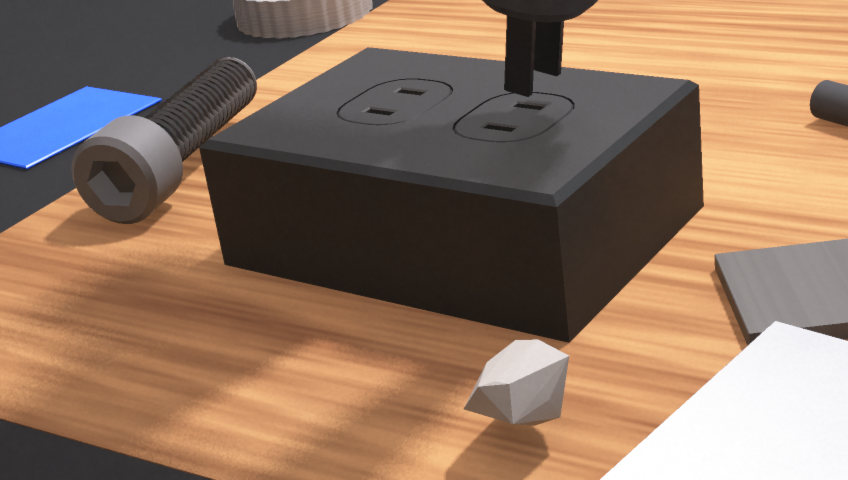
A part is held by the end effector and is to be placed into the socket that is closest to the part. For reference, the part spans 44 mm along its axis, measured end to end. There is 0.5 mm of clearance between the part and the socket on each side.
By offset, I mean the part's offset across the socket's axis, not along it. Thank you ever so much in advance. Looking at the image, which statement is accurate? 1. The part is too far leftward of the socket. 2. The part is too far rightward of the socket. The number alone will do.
2
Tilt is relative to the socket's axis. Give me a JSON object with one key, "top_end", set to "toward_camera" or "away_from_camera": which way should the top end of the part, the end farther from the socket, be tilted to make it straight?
{"top_end": "away_from_camera"}
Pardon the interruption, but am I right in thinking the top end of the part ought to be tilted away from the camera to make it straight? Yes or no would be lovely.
Yes
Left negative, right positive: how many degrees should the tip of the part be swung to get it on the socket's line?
7.5°
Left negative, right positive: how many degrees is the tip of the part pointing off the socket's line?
-7.5°
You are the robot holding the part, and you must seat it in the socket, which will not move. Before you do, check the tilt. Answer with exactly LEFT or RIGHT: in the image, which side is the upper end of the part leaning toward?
RIGHT
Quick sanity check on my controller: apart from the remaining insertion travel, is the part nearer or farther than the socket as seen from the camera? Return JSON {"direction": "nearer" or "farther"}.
{"direction": "farther"}
